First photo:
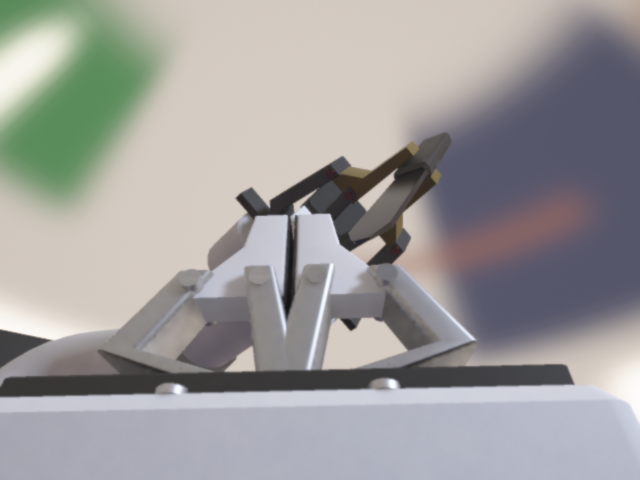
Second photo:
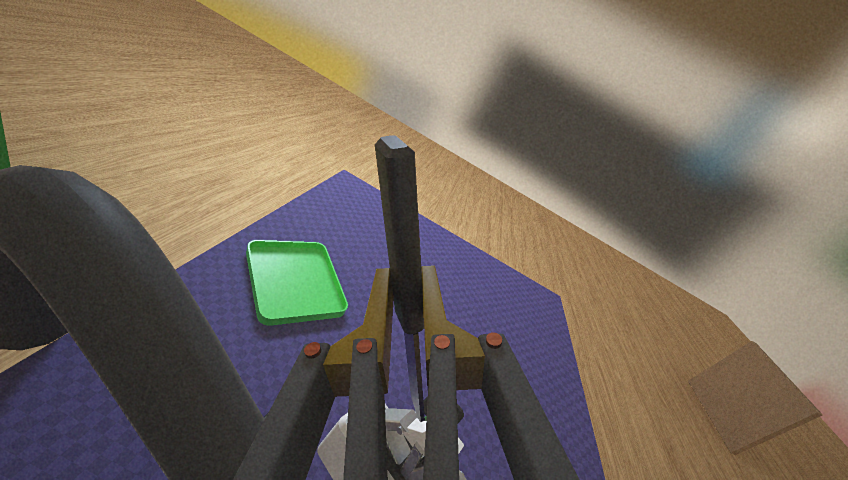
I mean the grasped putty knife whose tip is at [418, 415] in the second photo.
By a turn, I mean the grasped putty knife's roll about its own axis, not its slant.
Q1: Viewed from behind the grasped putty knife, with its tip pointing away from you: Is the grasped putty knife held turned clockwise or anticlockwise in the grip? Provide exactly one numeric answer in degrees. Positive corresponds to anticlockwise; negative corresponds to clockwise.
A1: +19
